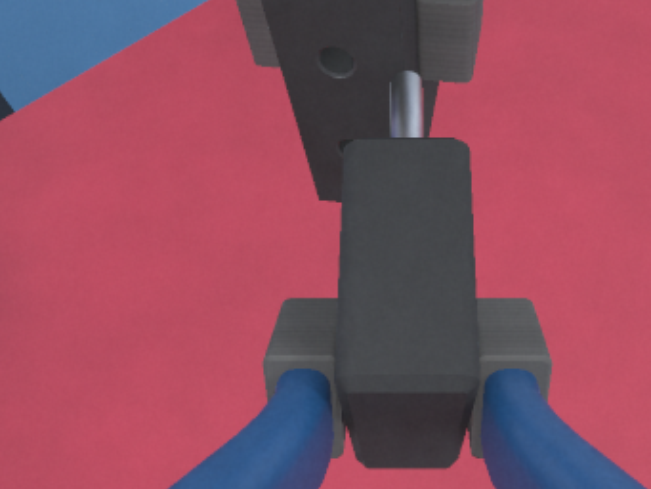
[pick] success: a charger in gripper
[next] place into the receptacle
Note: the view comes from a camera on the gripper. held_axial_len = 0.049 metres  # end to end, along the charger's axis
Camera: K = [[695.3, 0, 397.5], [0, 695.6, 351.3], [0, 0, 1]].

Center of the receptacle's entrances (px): [345, 110]
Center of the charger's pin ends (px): [406, 126]
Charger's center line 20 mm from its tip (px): [406, 239]
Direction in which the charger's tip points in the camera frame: [0.00, -0.93, 0.38]
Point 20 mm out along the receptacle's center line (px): [317, 221]
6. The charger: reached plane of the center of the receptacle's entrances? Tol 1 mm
Yes
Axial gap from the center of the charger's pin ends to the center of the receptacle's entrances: 0.4 mm
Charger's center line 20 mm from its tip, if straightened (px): [383, 238]
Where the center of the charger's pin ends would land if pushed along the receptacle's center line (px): [407, 123]
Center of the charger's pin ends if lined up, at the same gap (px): [344, 112]
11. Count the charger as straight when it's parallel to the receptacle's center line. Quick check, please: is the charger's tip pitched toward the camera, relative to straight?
No
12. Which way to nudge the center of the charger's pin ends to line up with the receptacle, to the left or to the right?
Left
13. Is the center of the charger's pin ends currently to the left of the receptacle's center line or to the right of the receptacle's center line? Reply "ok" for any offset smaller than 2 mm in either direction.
Right
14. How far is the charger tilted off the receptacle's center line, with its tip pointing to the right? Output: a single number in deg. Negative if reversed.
-9
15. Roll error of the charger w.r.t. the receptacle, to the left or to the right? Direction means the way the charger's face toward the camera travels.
Right
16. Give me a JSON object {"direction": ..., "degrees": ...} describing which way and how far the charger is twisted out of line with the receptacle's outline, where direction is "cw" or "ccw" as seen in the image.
{"direction": "cw", "degrees": 3}
